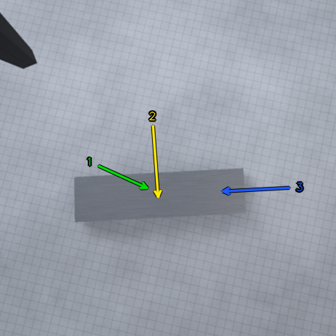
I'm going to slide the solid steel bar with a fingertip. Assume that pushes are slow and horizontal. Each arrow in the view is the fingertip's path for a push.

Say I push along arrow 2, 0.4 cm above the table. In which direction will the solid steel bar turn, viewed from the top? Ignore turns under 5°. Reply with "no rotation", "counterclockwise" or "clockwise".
counterclockwise
